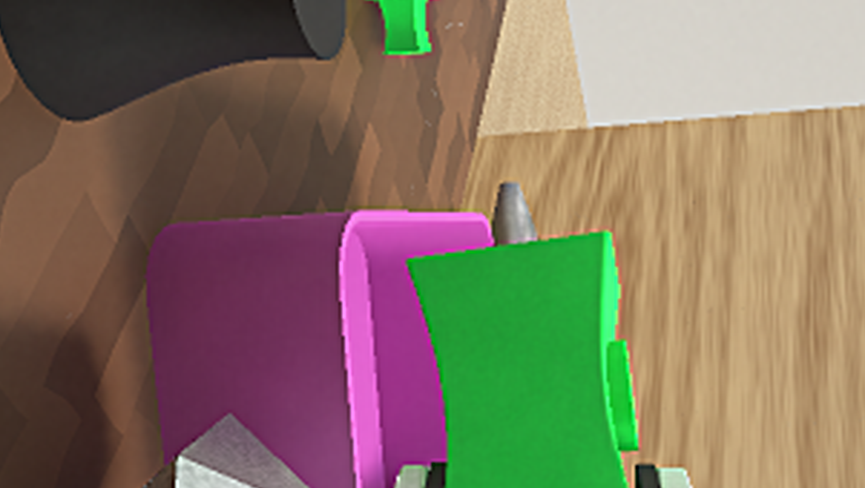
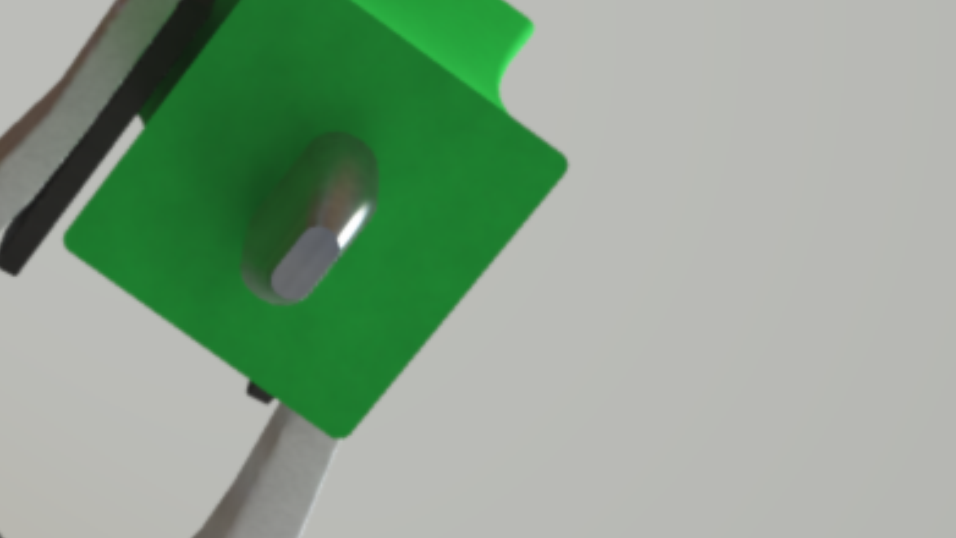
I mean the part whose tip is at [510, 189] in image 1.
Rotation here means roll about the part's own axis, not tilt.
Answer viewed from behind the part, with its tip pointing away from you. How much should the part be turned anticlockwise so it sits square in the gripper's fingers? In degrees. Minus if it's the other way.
-6

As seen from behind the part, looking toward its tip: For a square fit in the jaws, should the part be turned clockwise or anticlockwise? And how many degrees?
Clockwise, 6°

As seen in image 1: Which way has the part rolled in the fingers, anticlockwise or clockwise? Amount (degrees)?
Anticlockwise, 6°
